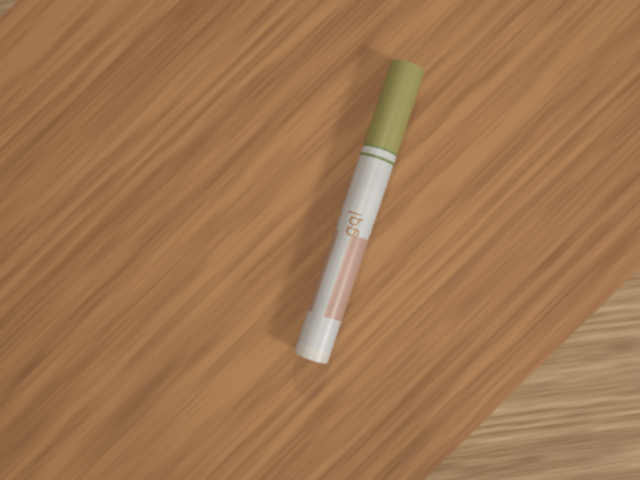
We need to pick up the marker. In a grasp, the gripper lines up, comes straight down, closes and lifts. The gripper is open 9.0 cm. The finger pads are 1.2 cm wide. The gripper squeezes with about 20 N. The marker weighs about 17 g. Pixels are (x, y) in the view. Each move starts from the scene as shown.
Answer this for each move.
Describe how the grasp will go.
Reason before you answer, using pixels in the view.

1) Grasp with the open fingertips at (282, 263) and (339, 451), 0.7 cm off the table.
Way in: clear.
The fingers overlap it by 0.9 cm from their tips.
They meet a corner or a slope.
That's too steep for friction to hold.
Answer: It slips out as the fingers close.

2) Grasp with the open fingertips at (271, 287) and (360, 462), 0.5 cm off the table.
Way in: clear.
The fingers overlap it by 1.1 cm from their tips.
They only catch its edge, so the first finger pushes it aside.
Answer: A finger catches its edge, and pushes it aside.

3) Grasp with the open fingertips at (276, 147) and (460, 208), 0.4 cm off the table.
Way in: clear.
The fingers overlap it by 1.2 cm from their tips.
Width at the pads: 1.5 cm
Once gripped, the pads press on it head-on.
Weight: about 17 g
Center of mass: (359, 210), 1.6 cm horizontally from the middle of where it's gripped
The pads can hold that.
Answer: It's held firmly, and lifts cleanly.

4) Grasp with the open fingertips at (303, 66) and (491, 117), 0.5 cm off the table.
Way in: clear.
The fingers overlap it by 1.1 cm from their tips.
Width at the pads: 1.6 cm
Once gripped, the pads press on it head-on.
Weight: about 17 g
Center of mass: (359, 210), 5.8 cm horizontally from the middle of where it's gripped
The pads can hold that.
Answer: It's held firmly, and lifts cleanly.

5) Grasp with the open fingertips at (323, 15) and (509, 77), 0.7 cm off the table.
Way in: clear.
Between the pads: nothing. They close 0.5 cm to the side of it.
Answer: The fingers miss it, and close on air.
